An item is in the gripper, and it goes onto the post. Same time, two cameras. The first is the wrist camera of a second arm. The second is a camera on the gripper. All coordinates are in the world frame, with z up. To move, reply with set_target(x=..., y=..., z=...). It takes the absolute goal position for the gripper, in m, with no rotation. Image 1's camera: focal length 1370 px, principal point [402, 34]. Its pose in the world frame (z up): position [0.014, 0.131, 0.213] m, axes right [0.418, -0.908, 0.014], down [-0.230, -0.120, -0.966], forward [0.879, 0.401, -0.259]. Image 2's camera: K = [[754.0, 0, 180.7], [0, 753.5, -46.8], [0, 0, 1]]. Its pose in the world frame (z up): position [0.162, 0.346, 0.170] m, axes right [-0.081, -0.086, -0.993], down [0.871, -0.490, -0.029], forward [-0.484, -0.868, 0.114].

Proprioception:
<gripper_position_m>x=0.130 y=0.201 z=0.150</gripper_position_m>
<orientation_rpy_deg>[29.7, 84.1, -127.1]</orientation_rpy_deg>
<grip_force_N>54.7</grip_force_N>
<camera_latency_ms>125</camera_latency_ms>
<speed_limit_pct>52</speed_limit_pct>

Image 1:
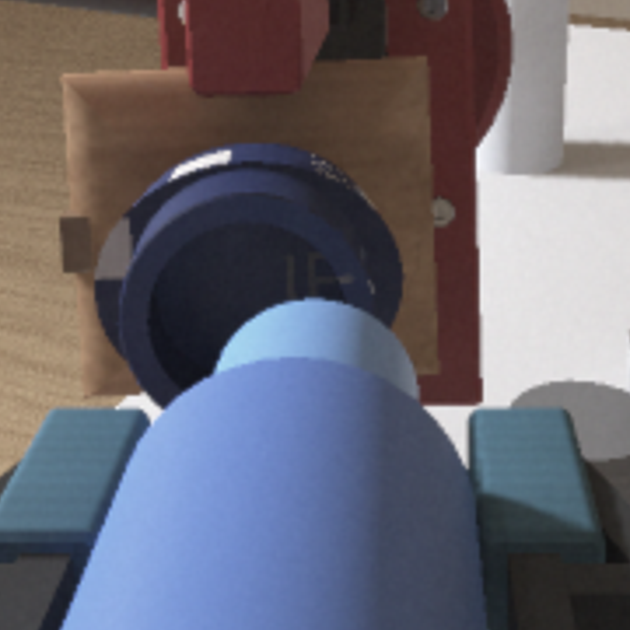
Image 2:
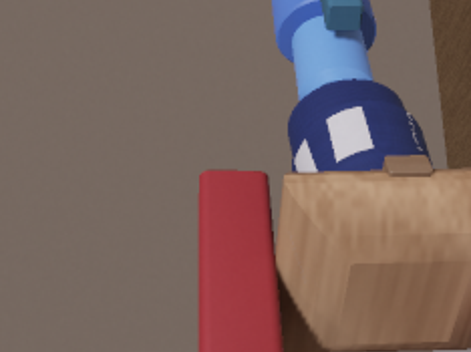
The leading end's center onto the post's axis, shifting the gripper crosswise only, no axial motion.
set_target(x=0.133, y=0.194, z=0.149)
